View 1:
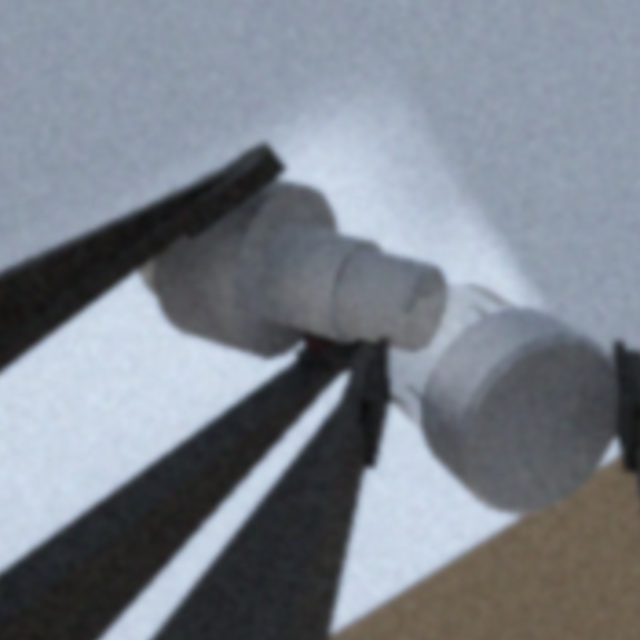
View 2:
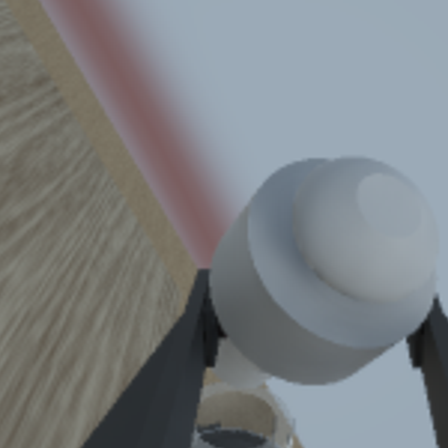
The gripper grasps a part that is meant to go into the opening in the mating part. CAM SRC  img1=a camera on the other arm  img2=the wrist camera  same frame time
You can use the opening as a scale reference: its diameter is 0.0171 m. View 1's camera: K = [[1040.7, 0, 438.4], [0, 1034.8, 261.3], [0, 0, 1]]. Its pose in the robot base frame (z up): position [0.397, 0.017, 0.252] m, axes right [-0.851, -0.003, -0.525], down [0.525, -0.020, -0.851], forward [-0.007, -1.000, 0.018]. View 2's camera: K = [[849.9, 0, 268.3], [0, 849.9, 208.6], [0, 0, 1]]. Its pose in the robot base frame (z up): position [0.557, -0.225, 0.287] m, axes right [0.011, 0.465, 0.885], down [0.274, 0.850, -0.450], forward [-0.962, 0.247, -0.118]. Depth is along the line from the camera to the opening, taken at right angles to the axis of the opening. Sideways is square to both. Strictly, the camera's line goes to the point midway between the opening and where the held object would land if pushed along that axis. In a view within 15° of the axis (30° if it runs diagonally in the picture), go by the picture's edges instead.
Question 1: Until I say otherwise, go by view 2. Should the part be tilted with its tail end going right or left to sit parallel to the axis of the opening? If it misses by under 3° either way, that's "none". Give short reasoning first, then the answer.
Leading end at (239, 351)
50 mm back along its center line: (356, 237)
If it were straight, that would be at (259, 122)
The difference has a component of 101.0 px right
At about 6.19 px/mm, that's 101.0 / 6.19 = 16.3 mm
Its tail end leans asin(16.3 / 50) = 19° that way, so its leading end points left
Final answer: Left

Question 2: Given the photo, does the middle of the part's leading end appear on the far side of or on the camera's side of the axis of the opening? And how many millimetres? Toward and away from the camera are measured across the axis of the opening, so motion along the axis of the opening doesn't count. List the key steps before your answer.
View 2: leading end at (239, 351), opening at (235, 419)
View 1: leading end at (426, 309), opening at (451, 354)
Let g be the gap along the axis, d the offset away from view 2's camera, and s the offset to the right in view 2
s ≈ -0.2 mm
In view 2 it looks 13.2 mm out along the axis: 0.72 g + 0.69 d = 13.2
In view 1 it looks -3.6 mm across the axis (down is positive): -0.97 d - 0.25 s = -3.6
Solving: g = 14.7 mm, d = 3.8 mm
Final answer: 3.8 mm to the far side

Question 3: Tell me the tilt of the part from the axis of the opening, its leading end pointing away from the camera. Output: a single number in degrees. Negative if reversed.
27
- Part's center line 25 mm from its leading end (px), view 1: (306, 277)
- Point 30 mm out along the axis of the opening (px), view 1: (371, 293)
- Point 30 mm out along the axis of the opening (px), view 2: (245, 300)
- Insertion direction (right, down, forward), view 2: [-0.08, 0.86, 0.50]
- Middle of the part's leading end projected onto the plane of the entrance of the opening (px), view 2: (235, 406)
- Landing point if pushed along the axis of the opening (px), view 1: (469, 340)

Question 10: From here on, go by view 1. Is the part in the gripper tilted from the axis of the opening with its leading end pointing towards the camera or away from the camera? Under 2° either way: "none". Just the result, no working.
Away
